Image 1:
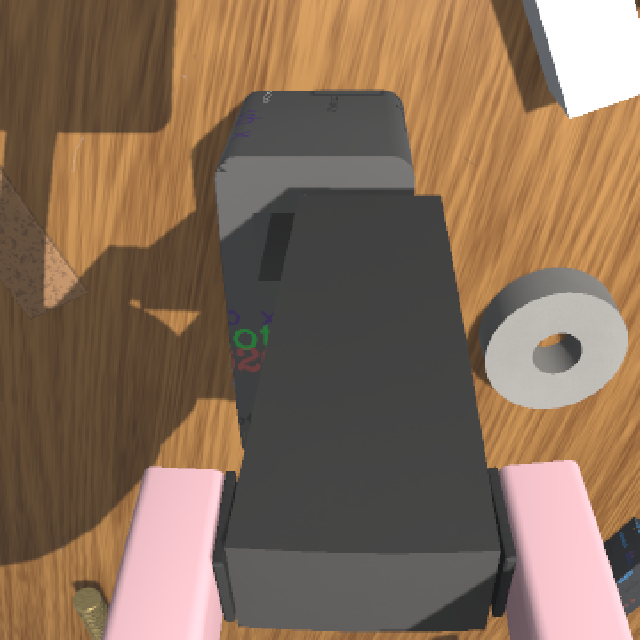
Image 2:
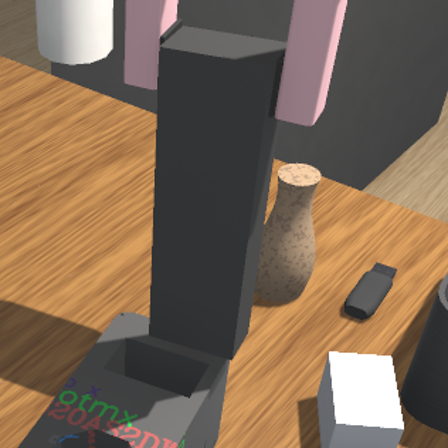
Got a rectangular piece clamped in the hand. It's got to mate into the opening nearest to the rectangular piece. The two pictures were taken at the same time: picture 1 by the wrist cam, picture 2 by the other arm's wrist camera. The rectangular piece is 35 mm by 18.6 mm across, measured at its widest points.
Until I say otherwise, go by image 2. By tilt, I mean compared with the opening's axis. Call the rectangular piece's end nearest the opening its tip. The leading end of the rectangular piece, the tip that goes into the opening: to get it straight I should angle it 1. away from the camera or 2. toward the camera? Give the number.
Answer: 1

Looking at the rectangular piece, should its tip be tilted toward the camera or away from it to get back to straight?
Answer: away

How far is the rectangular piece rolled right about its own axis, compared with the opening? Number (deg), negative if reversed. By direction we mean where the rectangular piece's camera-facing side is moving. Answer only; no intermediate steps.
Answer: 0.0

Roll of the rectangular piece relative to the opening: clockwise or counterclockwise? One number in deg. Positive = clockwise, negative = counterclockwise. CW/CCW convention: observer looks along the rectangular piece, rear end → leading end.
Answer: 0.0

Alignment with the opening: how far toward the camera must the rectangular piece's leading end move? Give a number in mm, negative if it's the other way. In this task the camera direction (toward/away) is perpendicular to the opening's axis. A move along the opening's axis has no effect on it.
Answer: 7.8

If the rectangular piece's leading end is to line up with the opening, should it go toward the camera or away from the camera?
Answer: Toward

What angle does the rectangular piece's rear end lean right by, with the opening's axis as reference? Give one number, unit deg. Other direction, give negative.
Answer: -0.8
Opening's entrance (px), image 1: (324, 248)
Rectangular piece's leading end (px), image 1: (370, 228)
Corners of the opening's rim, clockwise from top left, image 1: (253, 213), (394, 213), (392, 280), (257, 280)
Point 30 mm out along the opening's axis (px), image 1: (319, 310)
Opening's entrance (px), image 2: (156, 366)
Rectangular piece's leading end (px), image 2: (198, 334)
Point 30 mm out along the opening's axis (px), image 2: (160, 308)
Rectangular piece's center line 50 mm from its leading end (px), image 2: (208, 223)
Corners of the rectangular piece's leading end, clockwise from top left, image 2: (167, 309), (248, 332), (232, 360), (148, 335)
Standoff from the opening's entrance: 11.9 mm
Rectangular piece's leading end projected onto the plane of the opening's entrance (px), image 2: (196, 356)
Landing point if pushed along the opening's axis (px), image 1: (369, 207)
